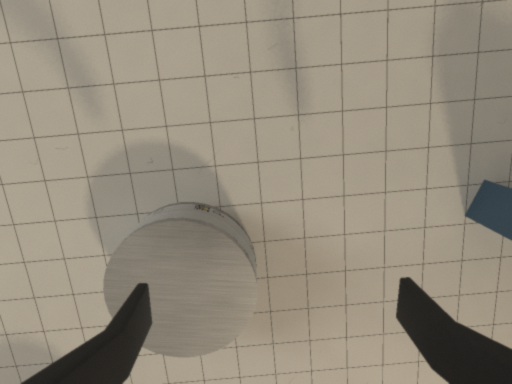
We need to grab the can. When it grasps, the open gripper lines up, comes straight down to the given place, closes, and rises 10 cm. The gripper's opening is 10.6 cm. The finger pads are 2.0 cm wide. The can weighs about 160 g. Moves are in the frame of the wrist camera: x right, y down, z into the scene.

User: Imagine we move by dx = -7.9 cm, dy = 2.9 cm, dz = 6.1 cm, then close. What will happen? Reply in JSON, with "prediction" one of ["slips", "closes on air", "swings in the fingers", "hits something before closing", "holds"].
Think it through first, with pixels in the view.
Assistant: Open fingertips: (51, 318) and (226, 314)
Their height above the table: 2.2 cm
Way in: a finger hits the can at (226, 311).
Answer: {"prediction": "hits something before closing"}

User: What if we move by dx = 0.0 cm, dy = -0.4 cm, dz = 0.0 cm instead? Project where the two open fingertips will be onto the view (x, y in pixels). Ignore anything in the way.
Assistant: (150, 294) and (397, 289)

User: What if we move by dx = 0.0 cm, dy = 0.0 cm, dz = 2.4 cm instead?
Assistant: (165, 288) and (377, 283)

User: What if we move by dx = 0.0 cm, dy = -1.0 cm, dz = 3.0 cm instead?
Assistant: (168, 265) and (373, 260)

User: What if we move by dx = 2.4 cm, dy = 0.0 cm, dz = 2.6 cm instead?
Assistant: (215, 287) and (424, 282)

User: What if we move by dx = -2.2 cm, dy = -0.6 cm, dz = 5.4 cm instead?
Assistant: (141, 264) and (323, 260)

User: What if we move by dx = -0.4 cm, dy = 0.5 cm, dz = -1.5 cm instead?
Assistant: (127, 329) and (403, 322)

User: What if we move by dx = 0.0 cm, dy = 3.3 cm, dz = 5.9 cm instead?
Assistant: (180, 327) and (357, 323)

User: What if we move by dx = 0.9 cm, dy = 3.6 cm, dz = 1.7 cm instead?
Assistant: (179, 368) and (401, 362)
